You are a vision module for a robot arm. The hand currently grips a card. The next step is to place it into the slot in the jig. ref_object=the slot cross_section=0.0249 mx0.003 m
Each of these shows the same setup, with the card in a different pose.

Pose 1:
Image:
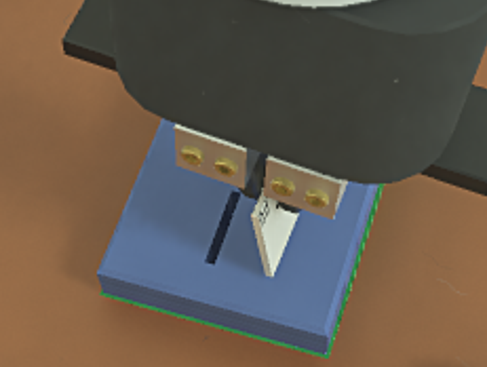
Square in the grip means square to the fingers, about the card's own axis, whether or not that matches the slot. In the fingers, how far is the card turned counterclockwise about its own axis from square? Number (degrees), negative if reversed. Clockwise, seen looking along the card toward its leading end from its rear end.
0
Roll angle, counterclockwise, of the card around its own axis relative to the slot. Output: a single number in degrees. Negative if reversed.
-3
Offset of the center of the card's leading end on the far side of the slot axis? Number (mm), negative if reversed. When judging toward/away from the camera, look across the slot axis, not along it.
-7.4
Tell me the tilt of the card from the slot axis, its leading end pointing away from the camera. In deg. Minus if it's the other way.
-2
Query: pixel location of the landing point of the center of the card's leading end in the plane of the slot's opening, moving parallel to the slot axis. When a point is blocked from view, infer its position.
[283, 245]
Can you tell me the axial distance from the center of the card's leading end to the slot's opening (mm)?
2.5 mm

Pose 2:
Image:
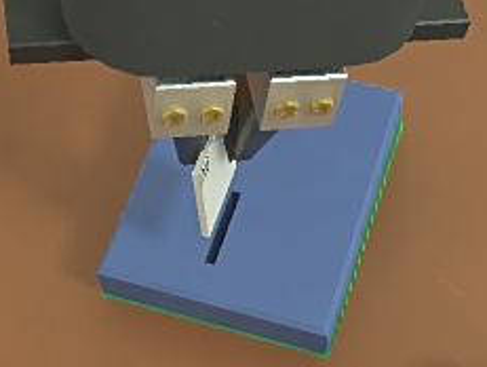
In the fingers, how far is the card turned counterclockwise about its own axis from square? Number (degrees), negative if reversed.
-28
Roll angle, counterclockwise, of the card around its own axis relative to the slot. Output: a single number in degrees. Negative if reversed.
0
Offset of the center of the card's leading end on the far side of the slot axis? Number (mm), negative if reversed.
-0.3
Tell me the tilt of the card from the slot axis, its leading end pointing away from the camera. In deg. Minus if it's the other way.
0
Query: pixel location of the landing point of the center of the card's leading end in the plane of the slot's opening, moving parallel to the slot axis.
[222, 227]
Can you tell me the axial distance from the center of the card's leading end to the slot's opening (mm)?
15.2 mm

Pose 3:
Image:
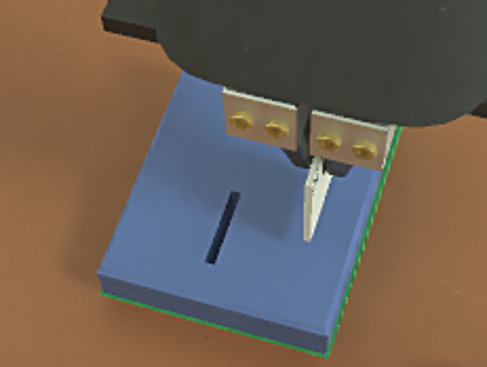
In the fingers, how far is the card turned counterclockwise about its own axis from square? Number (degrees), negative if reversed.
0
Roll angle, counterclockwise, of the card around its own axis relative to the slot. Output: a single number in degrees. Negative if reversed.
0
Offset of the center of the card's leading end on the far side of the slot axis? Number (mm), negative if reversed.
+2.0
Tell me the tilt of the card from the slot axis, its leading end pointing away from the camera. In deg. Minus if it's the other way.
+3
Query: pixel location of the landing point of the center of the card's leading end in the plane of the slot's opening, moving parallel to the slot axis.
[318, 217]
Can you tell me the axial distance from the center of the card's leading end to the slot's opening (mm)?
7.0 mm

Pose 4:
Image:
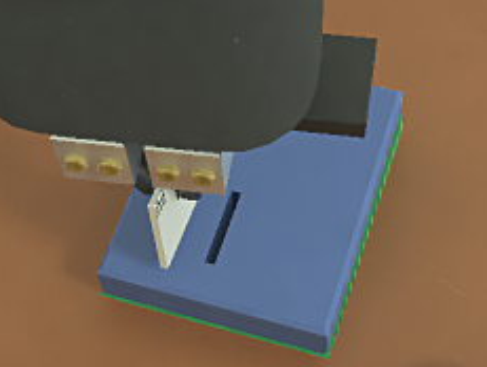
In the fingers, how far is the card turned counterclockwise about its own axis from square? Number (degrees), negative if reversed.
-10
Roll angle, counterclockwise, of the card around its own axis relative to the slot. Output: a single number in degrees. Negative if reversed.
-1
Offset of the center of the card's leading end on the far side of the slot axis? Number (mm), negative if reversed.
-1.9
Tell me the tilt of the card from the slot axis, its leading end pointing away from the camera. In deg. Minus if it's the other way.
-2
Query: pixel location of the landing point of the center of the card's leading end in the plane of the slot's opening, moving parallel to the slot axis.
[180, 239]
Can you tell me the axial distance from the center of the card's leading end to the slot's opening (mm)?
3.4 mm

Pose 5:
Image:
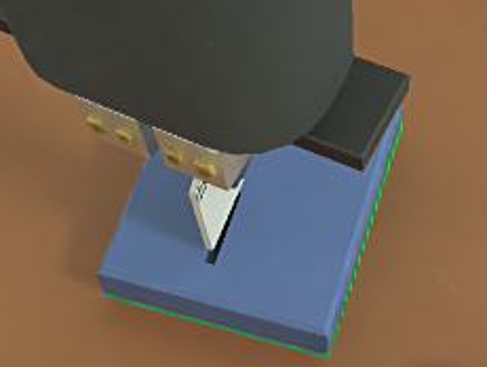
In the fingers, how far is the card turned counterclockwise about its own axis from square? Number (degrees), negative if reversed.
+7
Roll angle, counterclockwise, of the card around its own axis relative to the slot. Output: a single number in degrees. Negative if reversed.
-3
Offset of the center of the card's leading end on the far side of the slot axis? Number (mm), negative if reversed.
+2.2
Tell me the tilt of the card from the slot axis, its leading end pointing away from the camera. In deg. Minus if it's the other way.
0
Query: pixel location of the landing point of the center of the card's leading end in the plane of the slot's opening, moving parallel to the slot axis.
[225, 220]
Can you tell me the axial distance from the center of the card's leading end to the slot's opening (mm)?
3.3 mm

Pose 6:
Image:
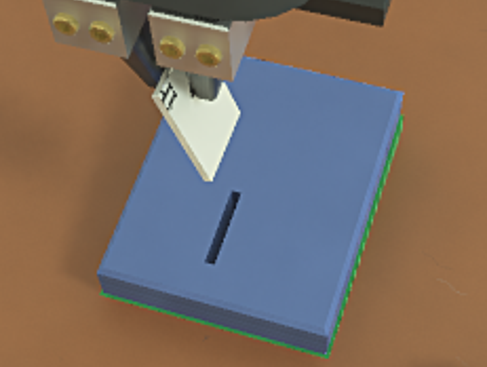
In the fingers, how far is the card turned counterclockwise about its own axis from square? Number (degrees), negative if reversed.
-1
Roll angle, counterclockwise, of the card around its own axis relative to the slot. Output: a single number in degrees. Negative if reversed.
+1
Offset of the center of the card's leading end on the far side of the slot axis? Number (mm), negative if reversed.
+6.2
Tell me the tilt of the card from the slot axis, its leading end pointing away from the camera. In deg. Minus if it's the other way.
-13
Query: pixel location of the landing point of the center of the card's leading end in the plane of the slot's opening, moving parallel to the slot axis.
[229, 207]
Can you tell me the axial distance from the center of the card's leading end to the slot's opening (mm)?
31.5 mm

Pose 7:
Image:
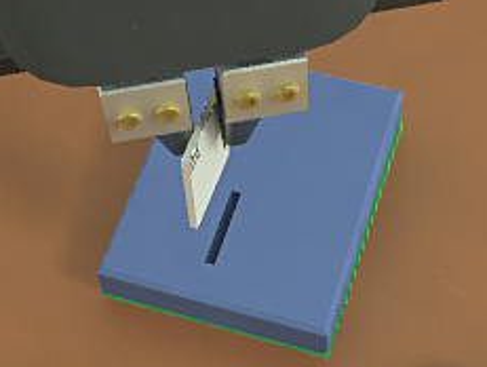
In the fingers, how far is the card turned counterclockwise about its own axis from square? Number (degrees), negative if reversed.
-29
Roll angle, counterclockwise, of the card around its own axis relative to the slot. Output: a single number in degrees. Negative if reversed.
-2
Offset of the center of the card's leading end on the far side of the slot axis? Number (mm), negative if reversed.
-4.5
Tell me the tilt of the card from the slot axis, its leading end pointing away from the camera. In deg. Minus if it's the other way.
+1
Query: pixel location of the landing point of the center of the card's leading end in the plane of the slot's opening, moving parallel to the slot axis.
[216, 241]
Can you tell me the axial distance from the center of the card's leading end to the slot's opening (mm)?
28.0 mm

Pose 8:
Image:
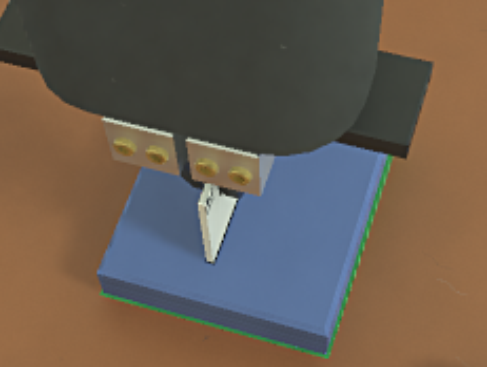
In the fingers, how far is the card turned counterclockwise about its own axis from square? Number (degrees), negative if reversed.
0
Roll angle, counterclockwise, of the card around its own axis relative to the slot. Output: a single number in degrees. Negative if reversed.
0
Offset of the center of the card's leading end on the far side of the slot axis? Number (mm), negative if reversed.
0.0
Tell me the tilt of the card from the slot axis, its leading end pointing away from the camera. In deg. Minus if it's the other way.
0
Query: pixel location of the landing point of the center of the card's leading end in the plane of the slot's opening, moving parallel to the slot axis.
[223, 227]
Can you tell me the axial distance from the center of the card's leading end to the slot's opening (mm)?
0.2 mm
